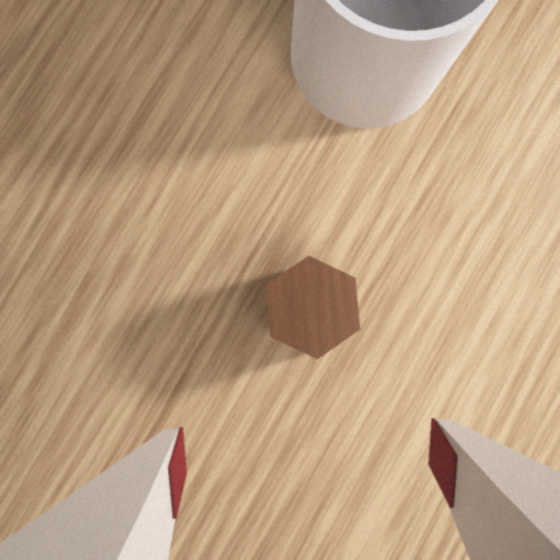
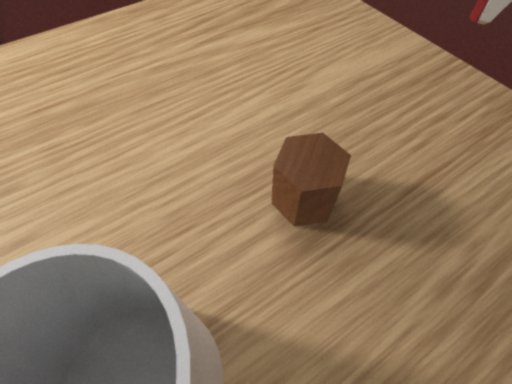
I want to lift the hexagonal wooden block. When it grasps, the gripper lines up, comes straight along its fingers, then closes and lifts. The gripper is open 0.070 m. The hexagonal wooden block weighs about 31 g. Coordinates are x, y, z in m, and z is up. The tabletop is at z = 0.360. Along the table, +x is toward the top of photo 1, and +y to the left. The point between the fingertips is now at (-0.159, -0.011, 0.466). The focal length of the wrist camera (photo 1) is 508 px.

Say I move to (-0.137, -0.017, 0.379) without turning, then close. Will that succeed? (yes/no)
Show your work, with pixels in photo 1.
Open fingertips: (229, 352) and (381, 347)
Their height above the table: 0.019 m
Way in: clear.
The fingers overlap it by 0.022 m from their tips.
They only catch its edge, so the first finger pushes it aside.
Answer: no
